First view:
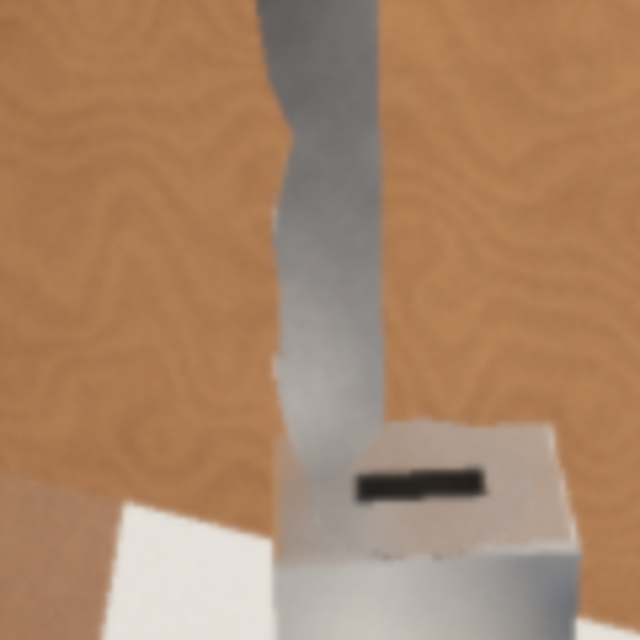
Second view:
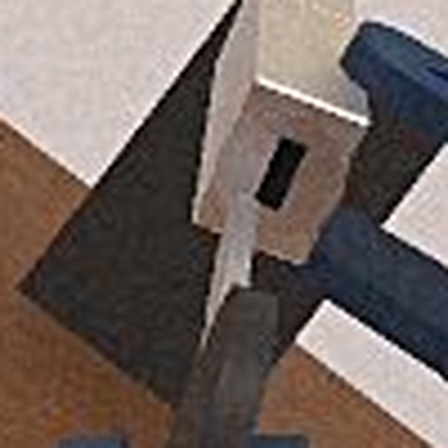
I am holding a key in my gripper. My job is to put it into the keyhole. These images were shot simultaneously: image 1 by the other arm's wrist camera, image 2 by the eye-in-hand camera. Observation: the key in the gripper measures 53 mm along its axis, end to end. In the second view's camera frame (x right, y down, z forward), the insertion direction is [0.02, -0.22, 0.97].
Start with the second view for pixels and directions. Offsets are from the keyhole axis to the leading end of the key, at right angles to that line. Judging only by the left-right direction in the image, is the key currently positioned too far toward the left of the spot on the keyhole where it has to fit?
Yes
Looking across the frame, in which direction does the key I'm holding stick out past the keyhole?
To the left.
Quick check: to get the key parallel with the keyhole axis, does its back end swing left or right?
right
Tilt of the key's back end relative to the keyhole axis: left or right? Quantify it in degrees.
2 degrees left
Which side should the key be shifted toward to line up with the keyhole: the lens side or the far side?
the lens side
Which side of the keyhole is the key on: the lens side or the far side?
the far side
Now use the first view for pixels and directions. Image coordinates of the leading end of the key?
(324, 465)
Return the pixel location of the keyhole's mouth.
(420, 485)
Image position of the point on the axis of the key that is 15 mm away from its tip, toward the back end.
(317, 223)
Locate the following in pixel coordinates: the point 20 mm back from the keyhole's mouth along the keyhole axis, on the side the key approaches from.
(423, 160)
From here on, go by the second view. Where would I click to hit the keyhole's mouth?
(280, 174)
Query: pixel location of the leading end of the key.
(239, 214)
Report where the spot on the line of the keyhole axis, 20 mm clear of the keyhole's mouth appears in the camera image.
(278, 270)
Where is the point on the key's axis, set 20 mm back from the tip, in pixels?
(222, 315)
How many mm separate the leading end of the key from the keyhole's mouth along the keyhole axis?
0.2 mm
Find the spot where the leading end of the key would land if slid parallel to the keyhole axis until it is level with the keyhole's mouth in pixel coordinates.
(239, 213)
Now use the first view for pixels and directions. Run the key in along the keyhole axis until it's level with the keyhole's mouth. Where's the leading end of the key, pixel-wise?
(324, 468)
